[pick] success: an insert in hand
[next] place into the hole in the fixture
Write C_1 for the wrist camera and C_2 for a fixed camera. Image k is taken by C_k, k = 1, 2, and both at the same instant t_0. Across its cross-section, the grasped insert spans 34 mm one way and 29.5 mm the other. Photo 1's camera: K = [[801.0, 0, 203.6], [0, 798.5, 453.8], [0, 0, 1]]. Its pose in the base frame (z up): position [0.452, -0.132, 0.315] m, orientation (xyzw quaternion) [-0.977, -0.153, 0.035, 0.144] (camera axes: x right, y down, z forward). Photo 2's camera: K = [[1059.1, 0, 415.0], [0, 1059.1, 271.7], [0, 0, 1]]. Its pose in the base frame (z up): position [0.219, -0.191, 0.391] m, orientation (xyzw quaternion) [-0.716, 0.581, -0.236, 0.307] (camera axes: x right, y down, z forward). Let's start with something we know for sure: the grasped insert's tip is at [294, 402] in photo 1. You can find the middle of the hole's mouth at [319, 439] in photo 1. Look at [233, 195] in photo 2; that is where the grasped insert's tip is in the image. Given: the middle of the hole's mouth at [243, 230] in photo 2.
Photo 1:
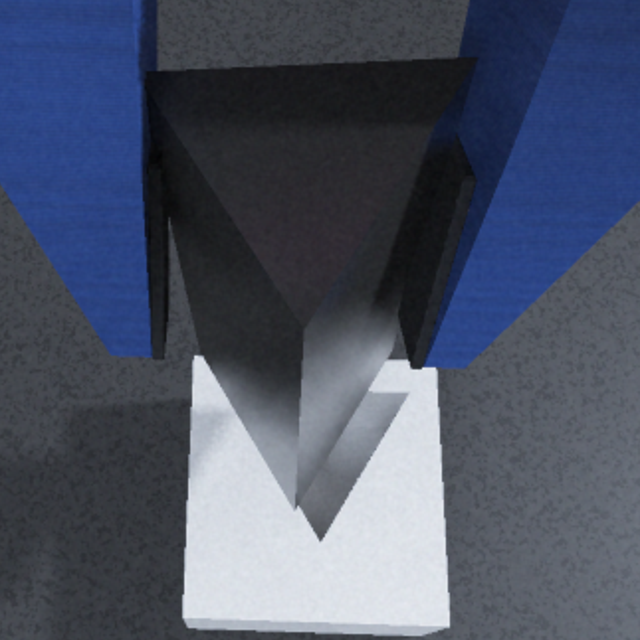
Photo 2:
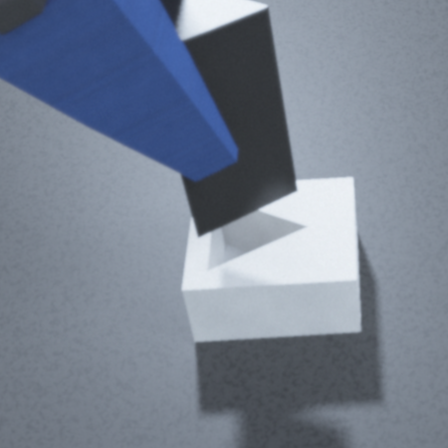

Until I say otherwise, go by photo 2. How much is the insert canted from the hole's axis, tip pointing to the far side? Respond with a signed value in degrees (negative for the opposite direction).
4
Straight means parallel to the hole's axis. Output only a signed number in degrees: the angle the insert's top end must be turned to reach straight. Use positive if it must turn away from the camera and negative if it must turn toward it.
4
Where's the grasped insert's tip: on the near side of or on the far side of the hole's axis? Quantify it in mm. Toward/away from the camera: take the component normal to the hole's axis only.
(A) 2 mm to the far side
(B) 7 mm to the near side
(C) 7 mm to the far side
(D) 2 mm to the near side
B
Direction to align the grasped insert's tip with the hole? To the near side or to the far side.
far side
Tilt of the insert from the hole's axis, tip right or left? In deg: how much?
right, 2 degrees
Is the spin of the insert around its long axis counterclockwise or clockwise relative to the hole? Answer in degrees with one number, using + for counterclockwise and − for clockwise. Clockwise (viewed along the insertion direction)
0
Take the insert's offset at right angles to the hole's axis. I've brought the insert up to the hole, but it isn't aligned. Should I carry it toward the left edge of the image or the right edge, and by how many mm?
The right edge, 1 mm
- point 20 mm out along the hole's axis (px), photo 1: [332, 404]
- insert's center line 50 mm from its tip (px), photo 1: [300, 242]
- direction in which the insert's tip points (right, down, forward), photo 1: [0.09, 0.31, 0.95]
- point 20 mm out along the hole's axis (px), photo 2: [235, 182]
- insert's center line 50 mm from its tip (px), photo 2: [203, 63]
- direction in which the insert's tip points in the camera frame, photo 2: [0.03, 0.66, 0.75]
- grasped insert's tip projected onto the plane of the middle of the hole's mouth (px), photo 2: [242, 244]
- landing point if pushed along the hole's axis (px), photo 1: [286, 438]
